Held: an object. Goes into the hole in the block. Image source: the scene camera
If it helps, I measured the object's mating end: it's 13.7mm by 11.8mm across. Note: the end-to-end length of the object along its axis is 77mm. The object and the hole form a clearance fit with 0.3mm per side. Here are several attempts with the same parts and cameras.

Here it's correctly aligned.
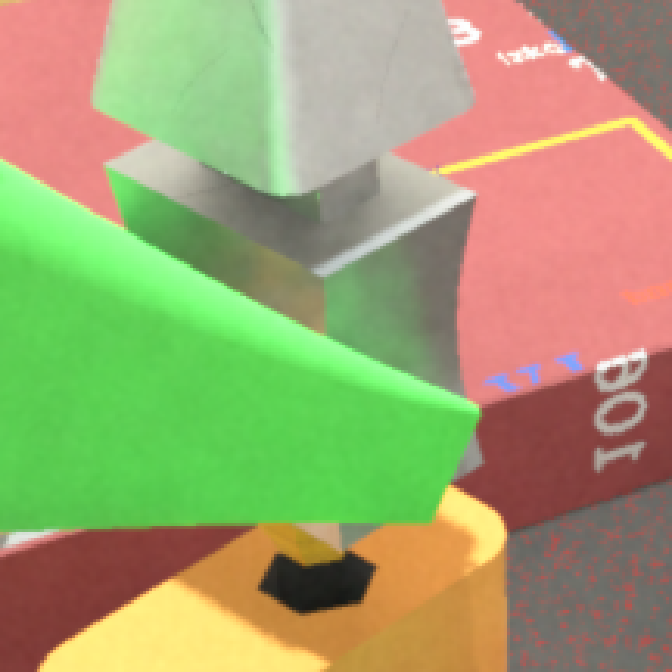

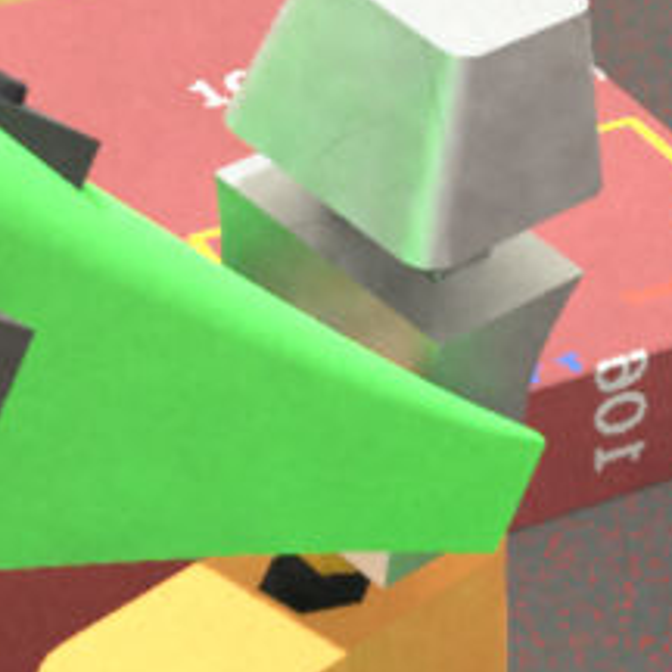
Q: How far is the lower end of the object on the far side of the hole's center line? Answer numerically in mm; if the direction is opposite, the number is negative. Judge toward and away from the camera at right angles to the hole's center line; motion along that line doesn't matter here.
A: +1
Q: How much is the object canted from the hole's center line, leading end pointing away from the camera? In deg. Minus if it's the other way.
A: +7
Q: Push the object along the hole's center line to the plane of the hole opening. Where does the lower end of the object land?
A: (333, 573)
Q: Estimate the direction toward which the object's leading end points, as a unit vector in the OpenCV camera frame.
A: [-0.24, 0.69, 0.68]

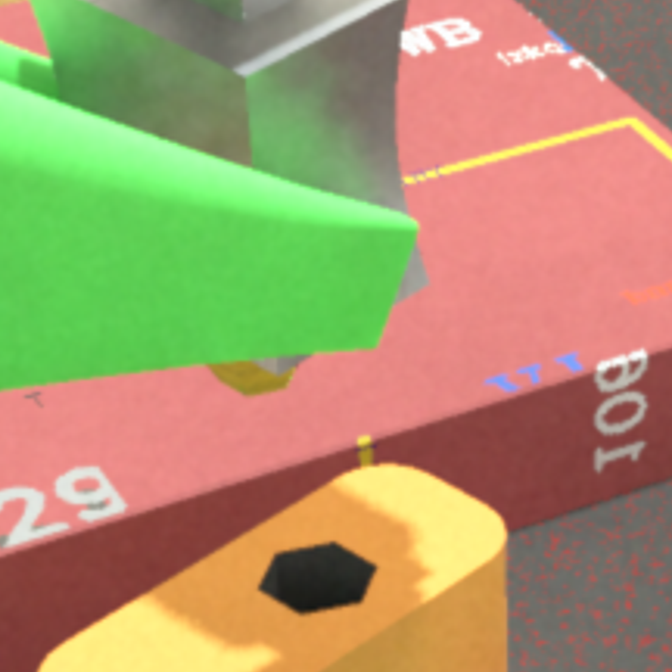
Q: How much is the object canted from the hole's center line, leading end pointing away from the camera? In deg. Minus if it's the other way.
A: +2
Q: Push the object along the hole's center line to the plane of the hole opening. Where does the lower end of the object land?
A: (275, 577)
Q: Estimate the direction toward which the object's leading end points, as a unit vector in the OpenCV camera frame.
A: [-0.01, 0.75, 0.66]

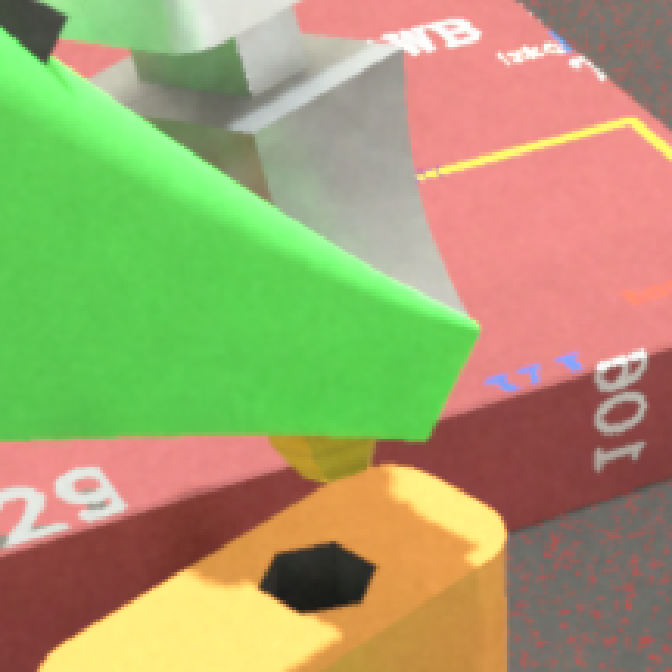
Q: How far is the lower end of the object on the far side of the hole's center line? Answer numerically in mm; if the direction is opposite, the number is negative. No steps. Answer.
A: +3
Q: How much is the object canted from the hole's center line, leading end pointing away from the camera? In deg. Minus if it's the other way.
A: -8
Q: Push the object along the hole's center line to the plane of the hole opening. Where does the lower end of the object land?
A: (345, 560)
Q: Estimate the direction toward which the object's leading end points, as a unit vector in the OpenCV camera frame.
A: [0.19, 0.83, 0.53]

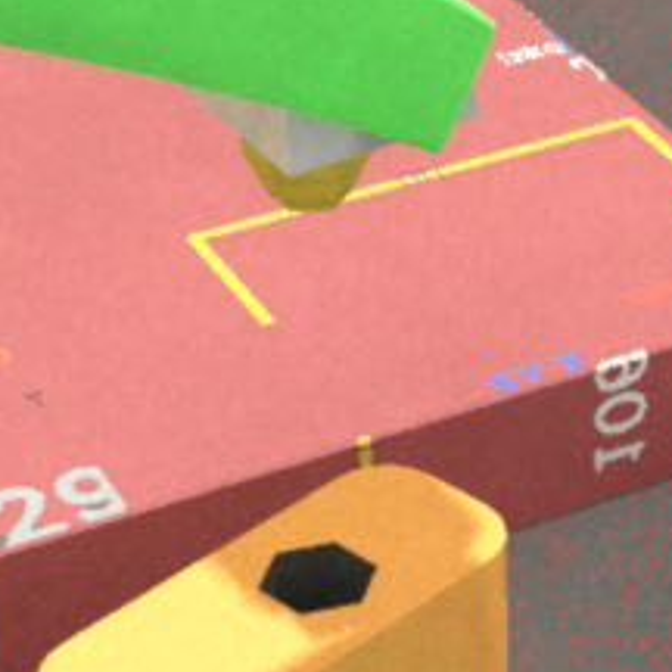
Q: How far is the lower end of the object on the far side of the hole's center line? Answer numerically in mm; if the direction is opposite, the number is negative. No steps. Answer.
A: +2
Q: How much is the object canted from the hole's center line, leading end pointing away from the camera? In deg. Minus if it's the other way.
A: 0
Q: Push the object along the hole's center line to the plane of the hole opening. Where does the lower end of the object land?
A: (335, 566)
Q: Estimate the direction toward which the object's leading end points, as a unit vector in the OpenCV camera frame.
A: [-0.03, 0.77, 0.63]

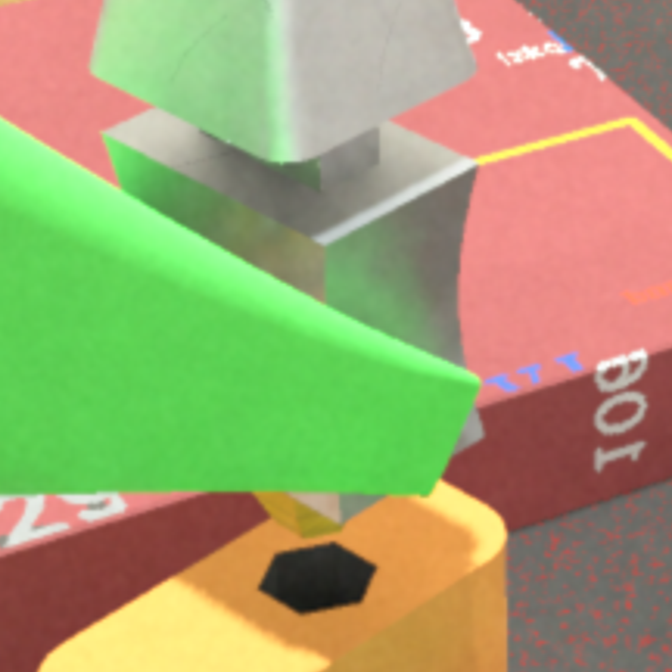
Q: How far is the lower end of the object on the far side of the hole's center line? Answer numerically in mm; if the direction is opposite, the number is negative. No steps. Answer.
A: 0
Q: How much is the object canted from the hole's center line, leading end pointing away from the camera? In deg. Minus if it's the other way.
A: 0
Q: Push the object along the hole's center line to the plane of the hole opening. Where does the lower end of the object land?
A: (319, 578)
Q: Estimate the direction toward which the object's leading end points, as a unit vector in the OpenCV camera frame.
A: [-0.03, 0.77, 0.63]

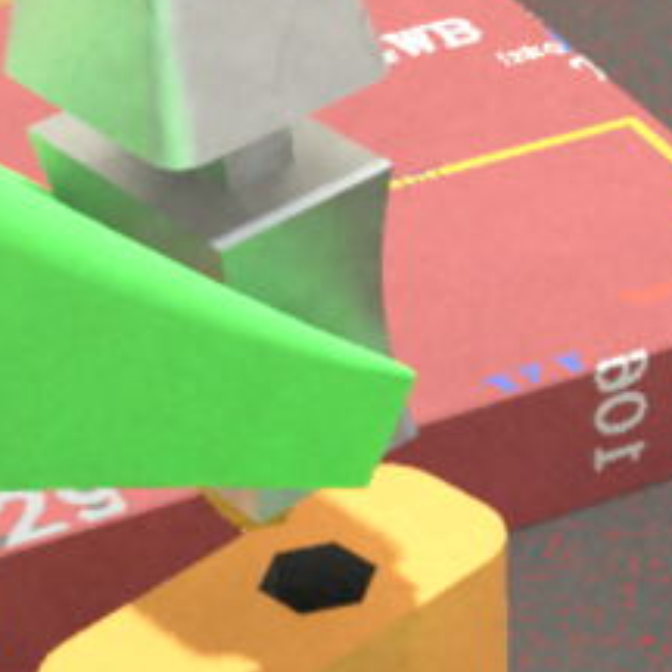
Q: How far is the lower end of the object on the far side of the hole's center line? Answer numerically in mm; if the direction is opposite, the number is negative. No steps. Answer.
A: +2
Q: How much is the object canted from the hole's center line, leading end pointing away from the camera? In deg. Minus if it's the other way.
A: +2
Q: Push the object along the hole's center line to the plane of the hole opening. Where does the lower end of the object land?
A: (265, 573)
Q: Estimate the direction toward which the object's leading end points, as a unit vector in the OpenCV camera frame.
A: [0.01, 0.75, 0.66]

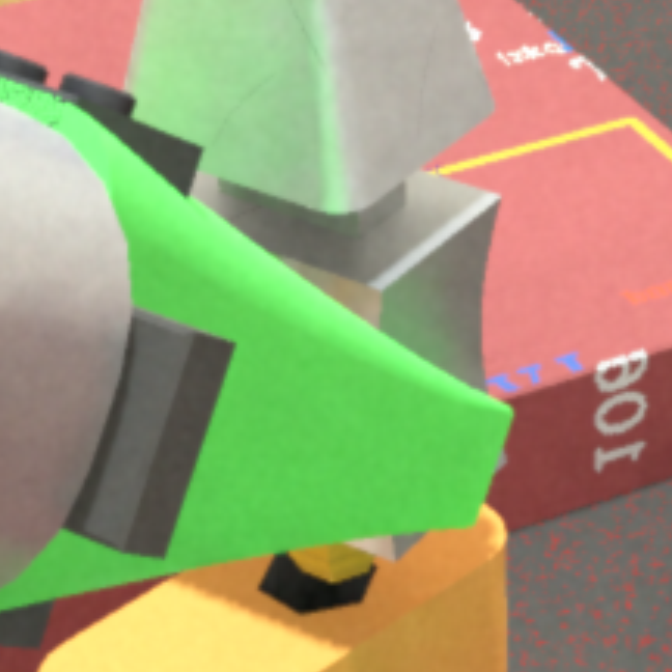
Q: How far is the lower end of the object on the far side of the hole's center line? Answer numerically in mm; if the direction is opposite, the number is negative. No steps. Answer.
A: 0
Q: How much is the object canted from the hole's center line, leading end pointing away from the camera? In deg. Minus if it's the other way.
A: 0
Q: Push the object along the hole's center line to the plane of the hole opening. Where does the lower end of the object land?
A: (338, 578)
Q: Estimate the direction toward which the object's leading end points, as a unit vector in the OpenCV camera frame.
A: [-0.03, 0.77, 0.63]
